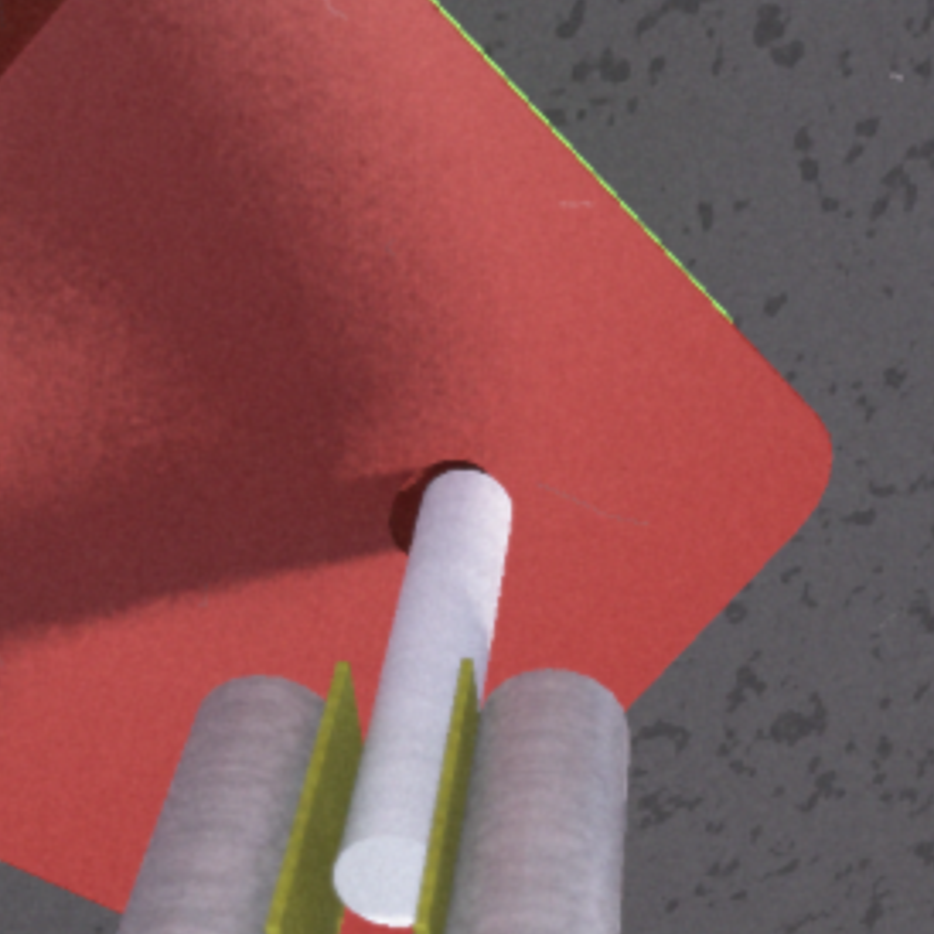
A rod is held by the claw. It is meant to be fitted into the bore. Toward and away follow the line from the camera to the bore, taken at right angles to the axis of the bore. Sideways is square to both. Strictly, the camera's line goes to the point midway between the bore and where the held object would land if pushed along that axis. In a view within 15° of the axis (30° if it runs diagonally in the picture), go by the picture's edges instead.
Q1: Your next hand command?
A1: Tilt the rod's rear end 23.1 deg right and 18.0 deg away from the camera, pivoting on its tip. Shift the rod 1.8 mm left. Then push it straight in.
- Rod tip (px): (466, 509)
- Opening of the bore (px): (444, 511)
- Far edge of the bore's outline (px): (473, 547)
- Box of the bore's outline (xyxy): [389, 459, 497, 562]
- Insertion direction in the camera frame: [-0.47, -0.58, 0.66]
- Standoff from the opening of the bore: 2.2 mm
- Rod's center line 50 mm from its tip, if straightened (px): (722, 821)
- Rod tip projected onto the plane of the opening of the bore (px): (457, 498)
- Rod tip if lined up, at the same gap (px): (453, 523)
